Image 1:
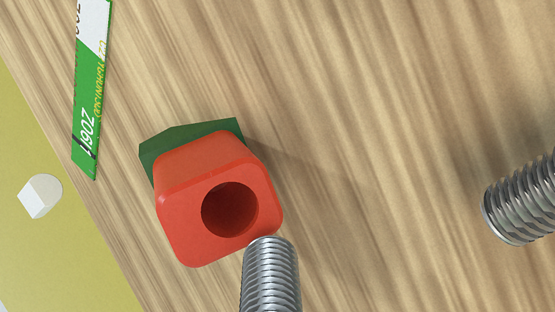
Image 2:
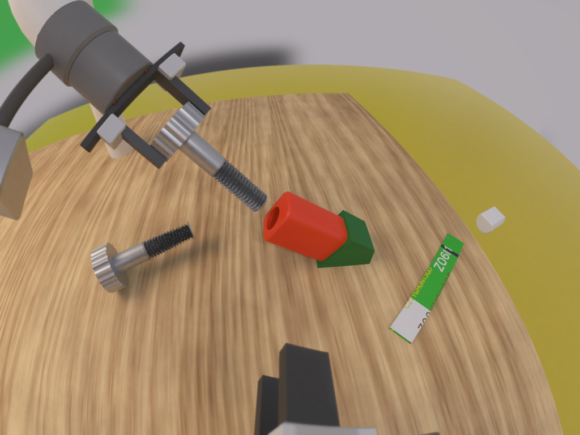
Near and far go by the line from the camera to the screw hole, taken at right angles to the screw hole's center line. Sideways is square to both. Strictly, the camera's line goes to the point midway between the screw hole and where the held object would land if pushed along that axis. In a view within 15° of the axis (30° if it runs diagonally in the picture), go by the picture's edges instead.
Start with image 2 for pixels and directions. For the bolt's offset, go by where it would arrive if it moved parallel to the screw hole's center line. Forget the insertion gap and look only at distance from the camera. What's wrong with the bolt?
Too far from the camera.
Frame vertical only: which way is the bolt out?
Toward the top
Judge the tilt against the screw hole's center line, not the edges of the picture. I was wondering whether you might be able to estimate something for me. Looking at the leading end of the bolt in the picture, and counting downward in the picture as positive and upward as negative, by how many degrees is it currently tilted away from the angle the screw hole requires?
+15°
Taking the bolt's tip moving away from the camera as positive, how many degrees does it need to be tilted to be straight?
-6°
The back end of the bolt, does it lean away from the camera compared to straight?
No
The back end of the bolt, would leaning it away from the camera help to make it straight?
Yes
